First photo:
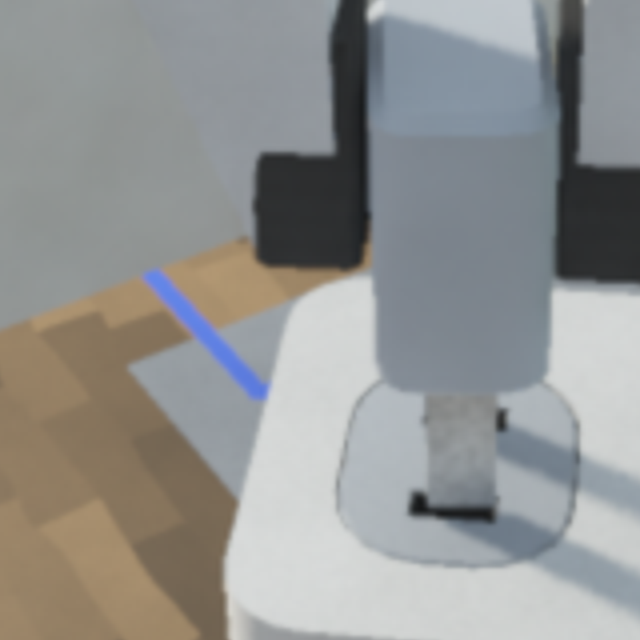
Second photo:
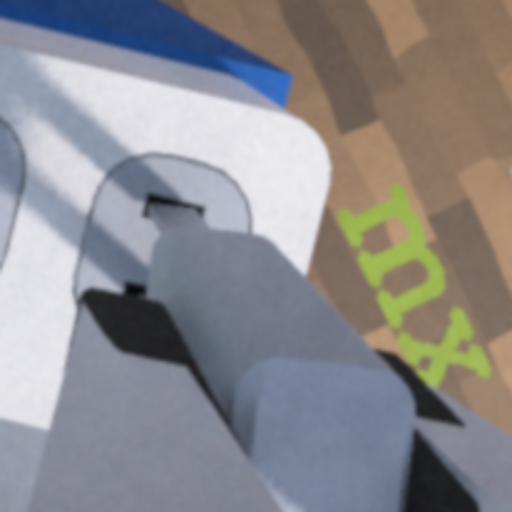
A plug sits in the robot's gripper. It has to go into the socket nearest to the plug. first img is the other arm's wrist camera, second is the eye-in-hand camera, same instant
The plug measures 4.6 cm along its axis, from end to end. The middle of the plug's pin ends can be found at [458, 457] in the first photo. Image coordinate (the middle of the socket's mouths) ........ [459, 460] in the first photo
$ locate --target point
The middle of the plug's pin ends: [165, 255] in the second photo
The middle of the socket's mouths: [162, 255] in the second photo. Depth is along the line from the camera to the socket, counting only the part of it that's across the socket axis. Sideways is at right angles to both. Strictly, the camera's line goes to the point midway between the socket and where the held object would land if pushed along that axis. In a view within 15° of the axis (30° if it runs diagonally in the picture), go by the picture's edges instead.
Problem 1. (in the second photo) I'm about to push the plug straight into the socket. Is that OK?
No. Twist the plug 8° clockwise, as seen from its tail end. Then push it straight in.
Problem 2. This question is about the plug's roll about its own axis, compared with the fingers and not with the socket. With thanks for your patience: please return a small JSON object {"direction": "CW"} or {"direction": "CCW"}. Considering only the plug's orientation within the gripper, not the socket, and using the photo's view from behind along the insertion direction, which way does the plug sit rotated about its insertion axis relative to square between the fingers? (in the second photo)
{"direction": "CCW"}
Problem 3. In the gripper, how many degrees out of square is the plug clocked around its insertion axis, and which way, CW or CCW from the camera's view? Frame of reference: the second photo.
6° CCW
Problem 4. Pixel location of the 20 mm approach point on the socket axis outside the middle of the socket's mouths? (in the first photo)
[460, 296]
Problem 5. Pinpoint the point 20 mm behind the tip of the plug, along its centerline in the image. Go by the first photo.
[459, 291]
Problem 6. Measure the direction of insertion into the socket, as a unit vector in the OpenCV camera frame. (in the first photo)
[0.03, 0.83, 0.55]
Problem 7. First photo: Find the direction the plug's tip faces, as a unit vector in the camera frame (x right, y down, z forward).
[0.03, 0.83, 0.55]
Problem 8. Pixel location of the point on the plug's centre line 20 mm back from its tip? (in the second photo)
[215, 335]
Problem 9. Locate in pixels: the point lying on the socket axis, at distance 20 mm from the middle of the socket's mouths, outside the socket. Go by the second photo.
[211, 335]
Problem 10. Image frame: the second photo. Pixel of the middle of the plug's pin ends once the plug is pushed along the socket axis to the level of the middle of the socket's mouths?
[163, 253]
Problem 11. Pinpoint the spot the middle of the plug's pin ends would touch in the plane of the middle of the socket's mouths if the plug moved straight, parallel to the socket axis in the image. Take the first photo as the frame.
[458, 463]
